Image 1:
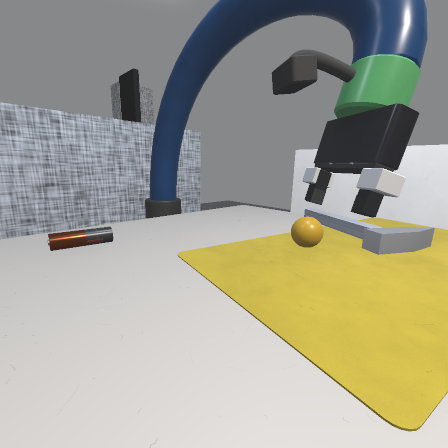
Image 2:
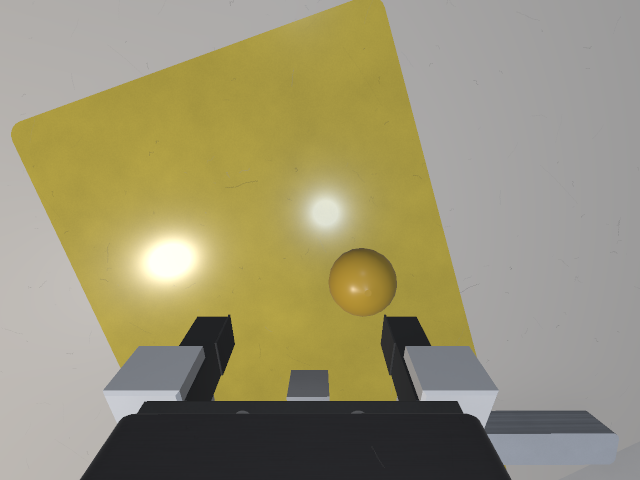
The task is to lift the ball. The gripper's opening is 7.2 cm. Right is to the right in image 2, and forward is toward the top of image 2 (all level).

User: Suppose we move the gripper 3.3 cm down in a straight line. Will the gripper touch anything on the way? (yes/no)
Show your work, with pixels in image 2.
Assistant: Path of the gripper's tip: (307, 329) to (309, 303)
Height above the table: 5.8 cm to 2.5 cm
After 2.1 cm, a finger hits the ball at (375, 302).
Answer: yes
